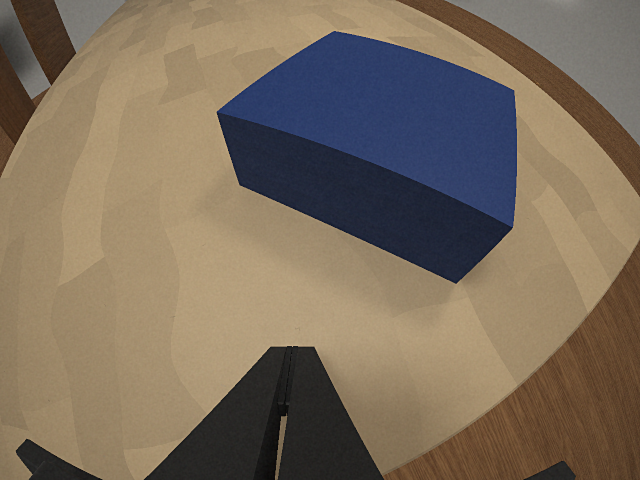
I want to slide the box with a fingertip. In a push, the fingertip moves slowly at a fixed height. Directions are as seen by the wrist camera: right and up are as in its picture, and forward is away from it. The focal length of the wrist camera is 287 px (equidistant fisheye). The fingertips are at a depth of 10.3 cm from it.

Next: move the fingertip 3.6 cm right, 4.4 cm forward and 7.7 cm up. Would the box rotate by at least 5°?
No.

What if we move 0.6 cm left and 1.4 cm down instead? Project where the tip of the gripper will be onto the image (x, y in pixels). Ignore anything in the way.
[278, 383]

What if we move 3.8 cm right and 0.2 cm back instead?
[393, 352]

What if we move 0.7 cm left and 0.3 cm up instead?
[275, 342]

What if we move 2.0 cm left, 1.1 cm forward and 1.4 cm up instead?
[246, 309]
